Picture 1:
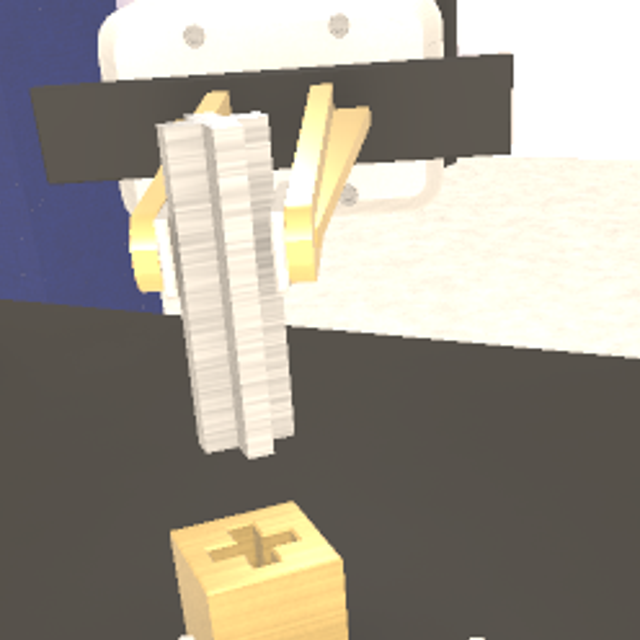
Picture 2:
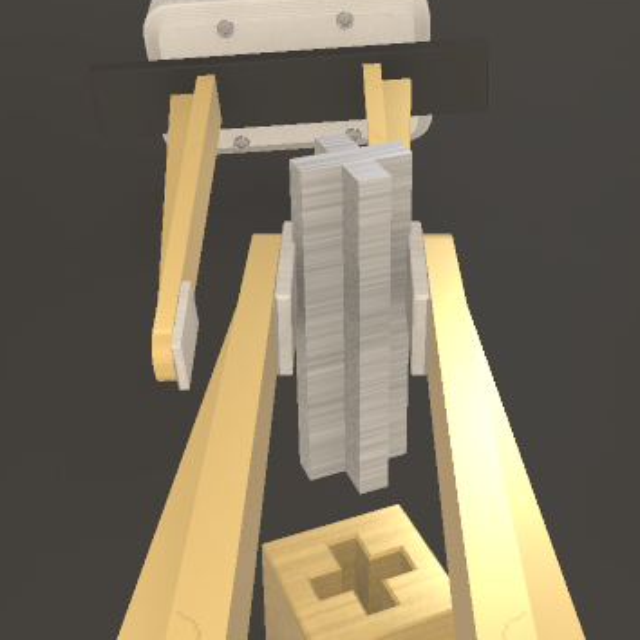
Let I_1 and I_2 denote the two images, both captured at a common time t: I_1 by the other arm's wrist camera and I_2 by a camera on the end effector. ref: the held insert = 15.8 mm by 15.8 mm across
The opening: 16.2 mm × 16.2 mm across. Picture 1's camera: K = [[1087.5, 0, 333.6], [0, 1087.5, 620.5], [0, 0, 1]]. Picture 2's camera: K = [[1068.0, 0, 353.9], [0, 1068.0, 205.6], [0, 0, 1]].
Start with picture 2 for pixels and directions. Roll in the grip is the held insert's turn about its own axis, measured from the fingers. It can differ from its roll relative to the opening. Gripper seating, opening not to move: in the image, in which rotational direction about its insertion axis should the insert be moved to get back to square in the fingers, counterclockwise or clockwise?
Clockwise
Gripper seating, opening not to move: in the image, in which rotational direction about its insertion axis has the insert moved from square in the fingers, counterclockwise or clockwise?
Counterclockwise
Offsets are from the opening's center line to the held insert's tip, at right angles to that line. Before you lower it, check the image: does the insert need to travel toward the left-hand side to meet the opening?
No
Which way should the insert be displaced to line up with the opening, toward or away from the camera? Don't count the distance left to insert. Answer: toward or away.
toward
